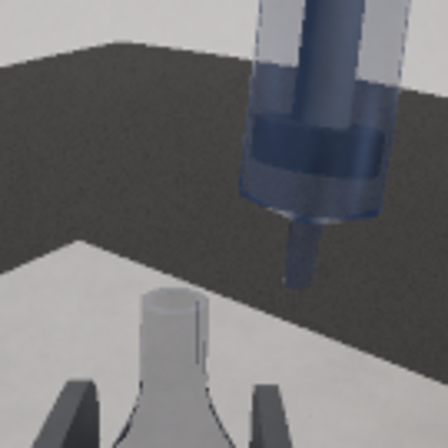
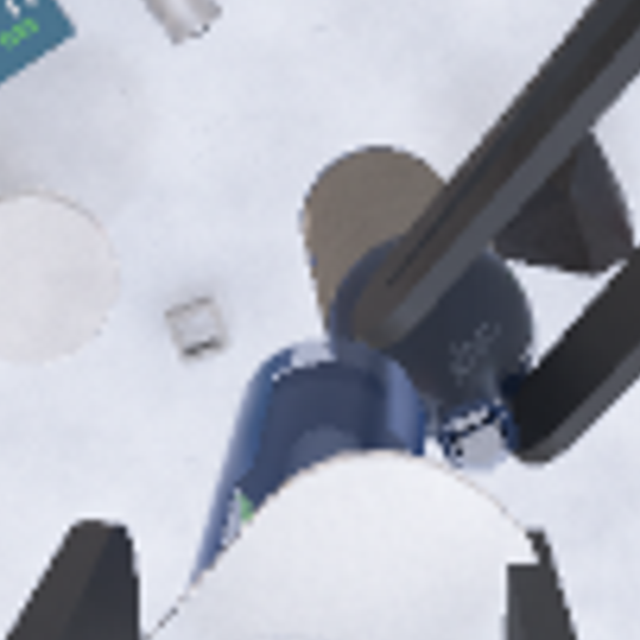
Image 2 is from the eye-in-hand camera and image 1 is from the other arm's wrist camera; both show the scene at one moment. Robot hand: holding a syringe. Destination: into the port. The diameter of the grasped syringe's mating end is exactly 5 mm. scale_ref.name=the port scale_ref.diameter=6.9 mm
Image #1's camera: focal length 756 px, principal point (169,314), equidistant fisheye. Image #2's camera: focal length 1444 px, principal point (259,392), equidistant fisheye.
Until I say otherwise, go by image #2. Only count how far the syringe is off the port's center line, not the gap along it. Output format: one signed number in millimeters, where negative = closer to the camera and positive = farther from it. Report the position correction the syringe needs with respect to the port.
12.3
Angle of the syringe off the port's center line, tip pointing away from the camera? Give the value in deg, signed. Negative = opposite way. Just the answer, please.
2
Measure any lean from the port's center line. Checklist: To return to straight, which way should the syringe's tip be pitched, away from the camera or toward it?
The tip should be pitched 2° toward the camera.
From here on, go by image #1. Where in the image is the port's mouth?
(174,300)
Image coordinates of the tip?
(296,285)
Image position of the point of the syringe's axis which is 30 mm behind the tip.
(324,86)
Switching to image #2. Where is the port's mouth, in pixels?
(478,436)
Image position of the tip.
(334,389)
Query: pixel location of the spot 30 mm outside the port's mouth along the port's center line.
(525,540)
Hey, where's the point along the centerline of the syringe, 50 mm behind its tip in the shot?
(314,572)
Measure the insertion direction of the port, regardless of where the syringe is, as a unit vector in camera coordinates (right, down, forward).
[-0.03, -0.33, 0.94]
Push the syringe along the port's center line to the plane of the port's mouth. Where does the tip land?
(334,388)
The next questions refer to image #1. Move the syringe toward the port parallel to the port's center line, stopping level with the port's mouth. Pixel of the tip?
(296,287)
